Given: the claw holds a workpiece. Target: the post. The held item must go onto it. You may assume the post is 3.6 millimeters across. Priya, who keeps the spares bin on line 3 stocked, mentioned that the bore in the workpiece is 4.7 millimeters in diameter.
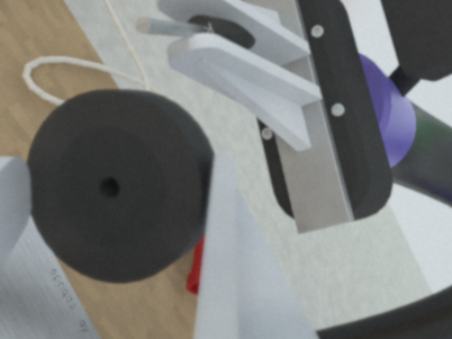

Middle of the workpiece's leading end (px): (135, 179)
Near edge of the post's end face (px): (150, 23)
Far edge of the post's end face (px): (135, 26)
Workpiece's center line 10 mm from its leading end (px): (113, 186)
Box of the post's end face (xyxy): [135, 16, 150, 33]
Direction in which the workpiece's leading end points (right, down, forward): [0.26, -0.09, 0.96]
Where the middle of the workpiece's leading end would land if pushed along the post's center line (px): (138, 178)
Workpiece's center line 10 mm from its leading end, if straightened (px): (114, 189)

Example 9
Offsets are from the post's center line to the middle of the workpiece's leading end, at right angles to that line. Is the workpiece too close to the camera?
No.

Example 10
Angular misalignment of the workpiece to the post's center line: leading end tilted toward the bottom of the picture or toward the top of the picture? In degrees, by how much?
Down, 3.8°

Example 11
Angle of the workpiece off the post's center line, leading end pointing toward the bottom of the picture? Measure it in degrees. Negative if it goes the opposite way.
3.8
